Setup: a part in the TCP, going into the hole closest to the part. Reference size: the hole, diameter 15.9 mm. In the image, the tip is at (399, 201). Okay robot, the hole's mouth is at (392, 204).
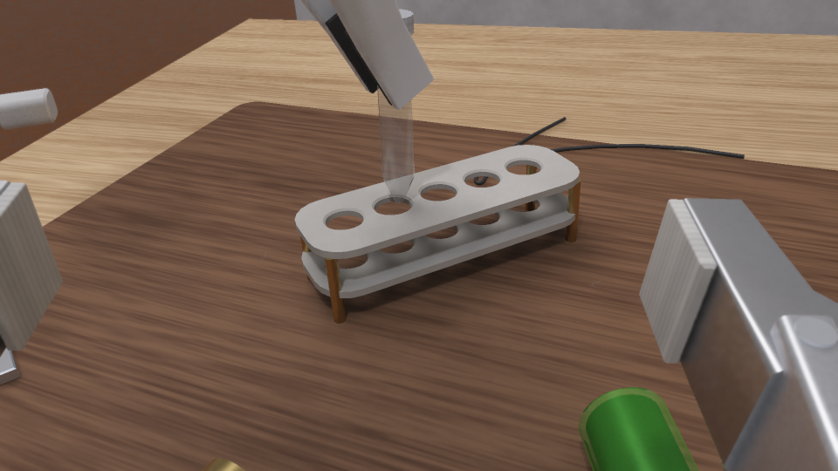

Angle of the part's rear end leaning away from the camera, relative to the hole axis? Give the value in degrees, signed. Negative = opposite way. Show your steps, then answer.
If it were straight, the part would be seen about 61° from end-on
It's seen about 62° from end-on
Its rear end leans 62 - 61 = 1° farther from the camera, so its tip points closer to the camera
=> 1
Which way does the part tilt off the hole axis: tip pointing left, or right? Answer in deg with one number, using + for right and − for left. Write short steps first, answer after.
Tip at (399, 201)
30 mm back along its center line: (396, 135)
If it were straight, that would be at (394, 136)
The difference has a component of 2.3 px right
At about 2.49 px/mm, that's 2.3 / 2.49 = 0.9 mm
Its rear end leans asin(0.9 / 30) = 2° that way, so its tip points left
=> -2
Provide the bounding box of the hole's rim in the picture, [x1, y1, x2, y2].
[373, 195, 411, 214]
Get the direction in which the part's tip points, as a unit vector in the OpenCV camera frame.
[0.03, 0.86, 0.51]
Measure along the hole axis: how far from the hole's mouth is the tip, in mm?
0.2 mm
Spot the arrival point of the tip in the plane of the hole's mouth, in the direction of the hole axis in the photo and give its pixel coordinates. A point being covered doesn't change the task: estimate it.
(399, 202)
